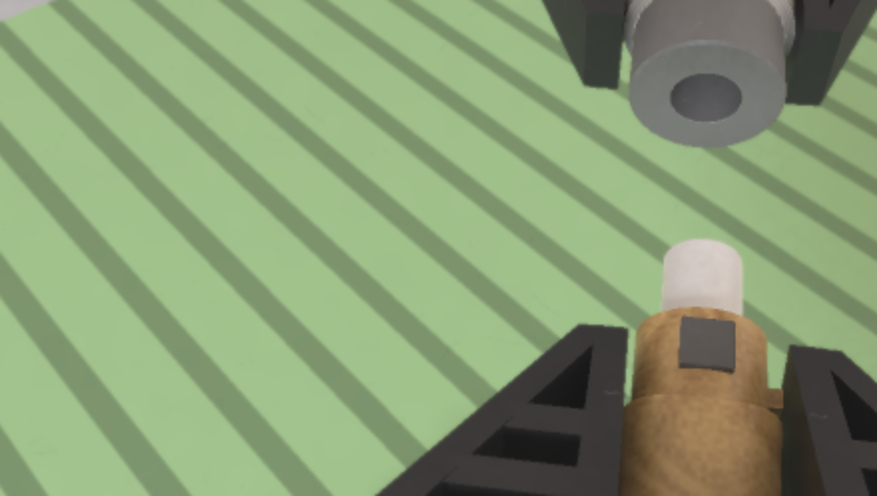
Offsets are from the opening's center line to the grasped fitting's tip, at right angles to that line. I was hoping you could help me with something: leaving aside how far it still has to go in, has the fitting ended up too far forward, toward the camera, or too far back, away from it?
forward

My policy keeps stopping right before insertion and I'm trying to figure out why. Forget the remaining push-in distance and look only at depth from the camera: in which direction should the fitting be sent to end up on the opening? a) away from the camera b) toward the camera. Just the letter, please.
a
